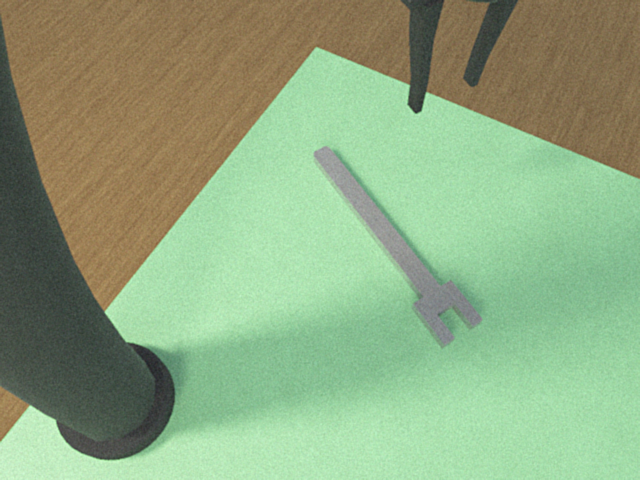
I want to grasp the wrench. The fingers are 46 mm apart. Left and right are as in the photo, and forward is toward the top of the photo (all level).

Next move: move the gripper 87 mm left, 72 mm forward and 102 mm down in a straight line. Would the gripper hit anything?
No
